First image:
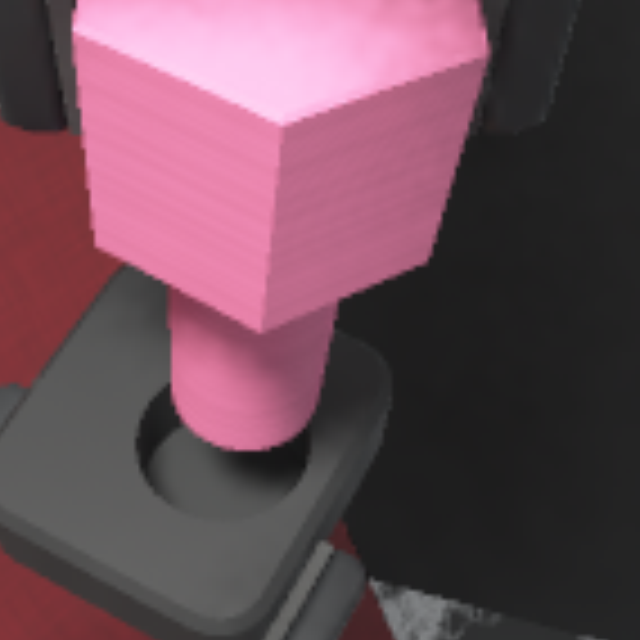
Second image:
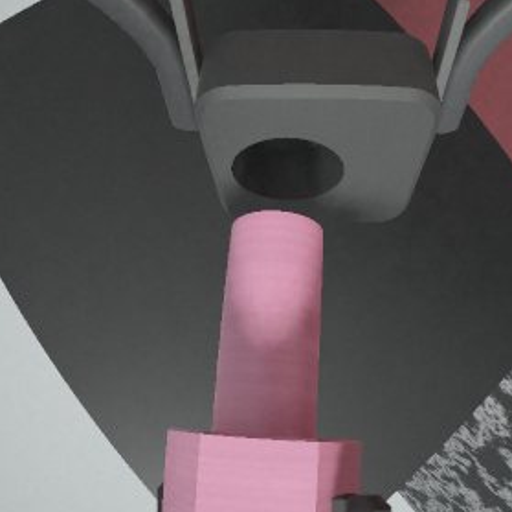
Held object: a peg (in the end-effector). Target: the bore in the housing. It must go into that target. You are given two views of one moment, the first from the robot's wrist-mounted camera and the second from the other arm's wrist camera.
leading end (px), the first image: [245, 384]
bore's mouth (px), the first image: [223, 441]
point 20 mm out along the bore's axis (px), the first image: [220, 361]
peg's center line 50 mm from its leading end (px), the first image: [271, 97]
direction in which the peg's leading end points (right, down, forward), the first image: [-0.02, 0.41, 0.91]
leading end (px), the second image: [277, 232]
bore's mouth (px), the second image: [287, 171]
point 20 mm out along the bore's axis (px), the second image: [286, 263]
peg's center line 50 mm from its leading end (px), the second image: [260, 499]
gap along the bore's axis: 12.4 mm
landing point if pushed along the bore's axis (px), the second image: [279, 178]
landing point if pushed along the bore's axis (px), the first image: [245, 431]

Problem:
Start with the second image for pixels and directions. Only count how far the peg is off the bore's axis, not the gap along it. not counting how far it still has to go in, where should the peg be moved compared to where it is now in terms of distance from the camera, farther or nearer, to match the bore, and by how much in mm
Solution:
nearer, 2.7 mm

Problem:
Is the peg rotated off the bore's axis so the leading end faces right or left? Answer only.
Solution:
right

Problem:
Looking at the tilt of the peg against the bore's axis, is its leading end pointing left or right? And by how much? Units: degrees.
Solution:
right, 3°
